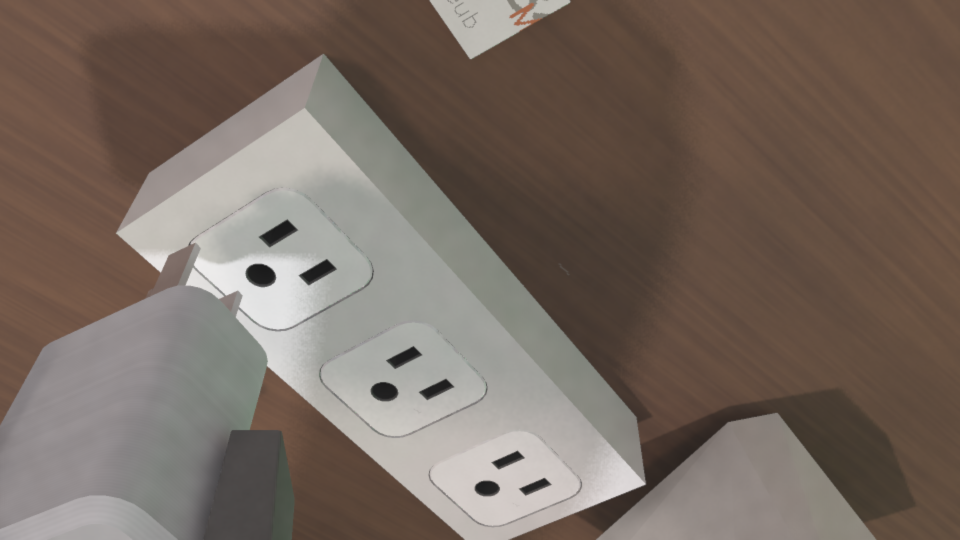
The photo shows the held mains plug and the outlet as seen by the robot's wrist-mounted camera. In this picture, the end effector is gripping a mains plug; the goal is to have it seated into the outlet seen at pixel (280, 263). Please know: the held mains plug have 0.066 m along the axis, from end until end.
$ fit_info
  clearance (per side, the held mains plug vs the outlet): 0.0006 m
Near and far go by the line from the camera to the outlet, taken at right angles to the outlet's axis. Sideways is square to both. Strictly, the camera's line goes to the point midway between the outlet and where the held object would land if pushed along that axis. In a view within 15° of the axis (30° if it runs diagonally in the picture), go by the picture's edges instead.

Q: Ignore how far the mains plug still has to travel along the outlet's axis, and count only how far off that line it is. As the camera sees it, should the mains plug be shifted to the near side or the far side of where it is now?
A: the far side
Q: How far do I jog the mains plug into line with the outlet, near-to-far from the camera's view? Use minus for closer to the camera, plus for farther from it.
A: +7.8 mm
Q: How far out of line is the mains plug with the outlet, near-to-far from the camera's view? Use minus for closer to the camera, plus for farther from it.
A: -7.8 mm
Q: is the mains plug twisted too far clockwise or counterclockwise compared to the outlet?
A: clockwise
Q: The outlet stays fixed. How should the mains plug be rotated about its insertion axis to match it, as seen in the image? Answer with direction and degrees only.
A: counterclockwise 7 degrees
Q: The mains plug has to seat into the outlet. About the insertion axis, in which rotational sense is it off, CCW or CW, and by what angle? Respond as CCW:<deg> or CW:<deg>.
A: CW:7
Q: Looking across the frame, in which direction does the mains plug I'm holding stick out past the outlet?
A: To the left.
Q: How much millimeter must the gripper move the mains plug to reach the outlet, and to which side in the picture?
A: 16.3 mm to the right
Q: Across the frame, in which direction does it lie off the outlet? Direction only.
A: left
